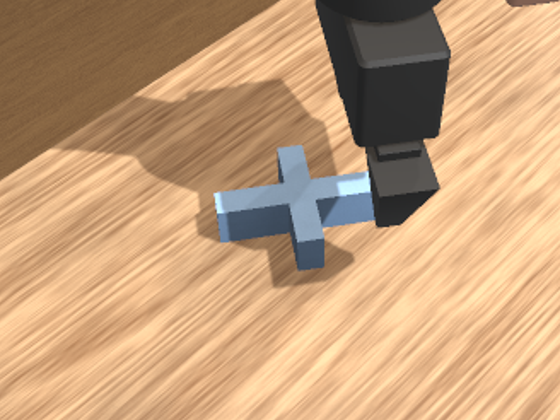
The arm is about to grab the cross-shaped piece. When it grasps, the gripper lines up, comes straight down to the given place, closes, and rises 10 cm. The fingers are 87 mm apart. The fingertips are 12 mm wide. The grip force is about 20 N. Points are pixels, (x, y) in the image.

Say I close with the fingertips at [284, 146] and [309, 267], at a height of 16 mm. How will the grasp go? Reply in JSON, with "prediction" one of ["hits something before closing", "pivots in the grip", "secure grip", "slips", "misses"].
{"prediction": "secure grip"}
